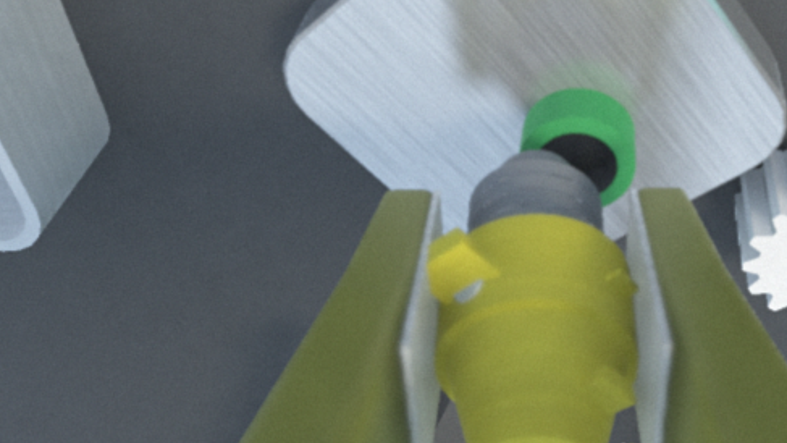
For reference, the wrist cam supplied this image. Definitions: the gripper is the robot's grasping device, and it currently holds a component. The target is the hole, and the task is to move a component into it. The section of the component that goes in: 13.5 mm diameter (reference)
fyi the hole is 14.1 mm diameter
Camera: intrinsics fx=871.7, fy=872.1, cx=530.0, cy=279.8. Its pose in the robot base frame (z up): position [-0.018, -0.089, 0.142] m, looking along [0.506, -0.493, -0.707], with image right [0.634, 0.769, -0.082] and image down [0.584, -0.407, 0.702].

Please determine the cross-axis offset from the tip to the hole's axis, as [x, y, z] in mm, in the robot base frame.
[4.2, 5.1, 0.0]
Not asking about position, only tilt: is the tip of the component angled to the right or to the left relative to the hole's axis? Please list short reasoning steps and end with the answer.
Tip at [535, 180]
50 mm back along its center line: [537, 438]
If it were straight, that would be at [503, 430]
The difference has a component of 33.8 px to the right
At about 7.98 px/mm, that's 33.8 / 7.98 = 4.2 mm
Its tail end leans asin(4.2 / 50) = 5° that way, so its tip points to the left
=> Left
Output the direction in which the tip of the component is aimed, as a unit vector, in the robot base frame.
[-0.08, -0.04, -1.00]
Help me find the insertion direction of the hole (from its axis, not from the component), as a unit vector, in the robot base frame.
[0.00, 0.00, -1.00]
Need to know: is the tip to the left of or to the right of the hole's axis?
Left
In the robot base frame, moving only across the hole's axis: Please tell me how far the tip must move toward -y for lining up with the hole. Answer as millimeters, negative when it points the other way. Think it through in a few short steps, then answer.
Move to the right ≈ 6.6 mm, along [0.68, 0.73, 0.00]
Move further from the camera ≈ -0.4 mm, along [0.73, -0.68, 0.00]
y: 6.6 × 0.73 + -0.4 × -0.68 = 5.1 mm
=> -5.1
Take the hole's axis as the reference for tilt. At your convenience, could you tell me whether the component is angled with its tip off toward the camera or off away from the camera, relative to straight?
Toward
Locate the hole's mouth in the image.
[576, 166]
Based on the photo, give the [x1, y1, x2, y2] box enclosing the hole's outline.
[534, 132, 618, 199]
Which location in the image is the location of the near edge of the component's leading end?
[537, 150]
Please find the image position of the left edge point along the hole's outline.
[534, 162]
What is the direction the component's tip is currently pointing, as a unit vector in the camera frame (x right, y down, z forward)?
[0.00, -0.73, 0.69]
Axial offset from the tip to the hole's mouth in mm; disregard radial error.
4.3 mm
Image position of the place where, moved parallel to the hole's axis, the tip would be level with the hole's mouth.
[537, 165]
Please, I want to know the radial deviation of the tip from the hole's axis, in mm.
6.6 mm
